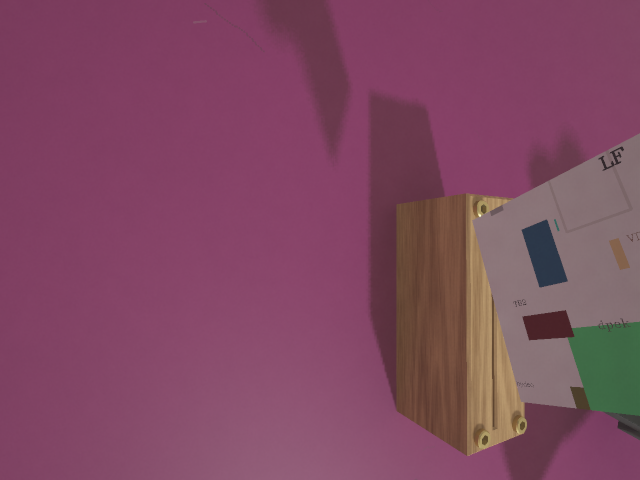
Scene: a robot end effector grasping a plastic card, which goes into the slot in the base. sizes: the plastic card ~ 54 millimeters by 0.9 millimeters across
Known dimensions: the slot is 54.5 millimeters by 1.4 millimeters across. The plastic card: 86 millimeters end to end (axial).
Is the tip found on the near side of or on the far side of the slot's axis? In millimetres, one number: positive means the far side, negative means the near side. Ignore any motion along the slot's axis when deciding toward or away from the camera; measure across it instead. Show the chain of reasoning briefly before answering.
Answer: Tip at (495, 304), slot at (494, 352)
Gap along the axis ≈ 14.8 mm
Pushed straight in, it lands at (455, 297)
Its miss has a component of 47.6 px to the near side
Scale that way ≈ 1.92 px/mm
Offset = 47.6 / 1.92 = 24.8 mm
Answer: -24.8
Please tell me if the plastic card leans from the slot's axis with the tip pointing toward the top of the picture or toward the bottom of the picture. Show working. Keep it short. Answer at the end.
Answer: Tip at (495, 304)
30 mm back along its center line: (598, 283)
If it were straight, that would be at (617, 324)
The difference has a component of 34.4 px toward the top of the picture
At about 4.44 px/mm, that's 34.4 / 4.44 = 7.7 mm
Its back end leans asin(7.7 / 30) = 15° that way, so its tip points toward the bottom of the picture
Answer: Down
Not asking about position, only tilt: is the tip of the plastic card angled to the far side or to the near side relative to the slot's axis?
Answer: Far side
